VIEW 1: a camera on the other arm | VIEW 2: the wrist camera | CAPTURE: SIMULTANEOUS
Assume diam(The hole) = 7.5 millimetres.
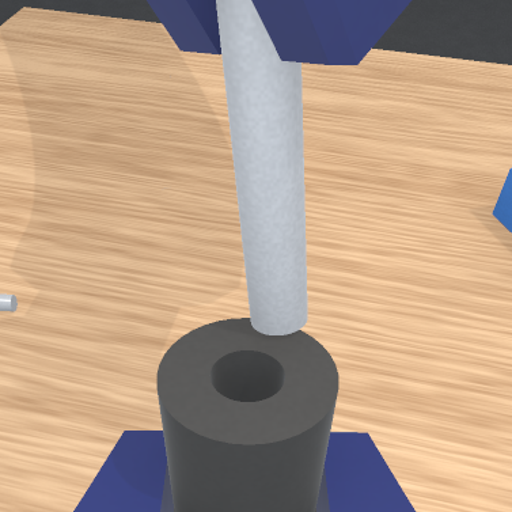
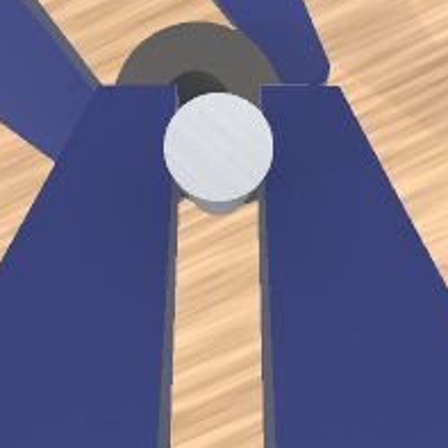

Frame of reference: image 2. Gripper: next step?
Swing the grasped rod's tail end 7.4° to the left, pivoting on its tip. Move the grasped rod 2.5 mm to the left and 8.6 mm toward the top of the picture. Then push it straight in.
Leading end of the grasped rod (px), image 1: (279, 318)
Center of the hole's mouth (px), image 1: (247, 375)
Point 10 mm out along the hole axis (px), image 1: (249, 289)
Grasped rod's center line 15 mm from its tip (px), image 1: (269, 175)
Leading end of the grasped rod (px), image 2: (218, 186)
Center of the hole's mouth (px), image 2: (195, 105)
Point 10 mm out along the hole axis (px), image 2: (179, 93)
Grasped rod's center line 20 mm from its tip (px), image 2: (218, 175)
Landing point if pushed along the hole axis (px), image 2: (219, 186)
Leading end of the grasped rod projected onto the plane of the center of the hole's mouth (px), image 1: (278, 322)

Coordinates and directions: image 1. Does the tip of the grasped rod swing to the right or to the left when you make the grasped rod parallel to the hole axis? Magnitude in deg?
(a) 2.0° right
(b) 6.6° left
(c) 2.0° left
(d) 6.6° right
b

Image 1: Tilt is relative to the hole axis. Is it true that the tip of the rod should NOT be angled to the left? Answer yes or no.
no
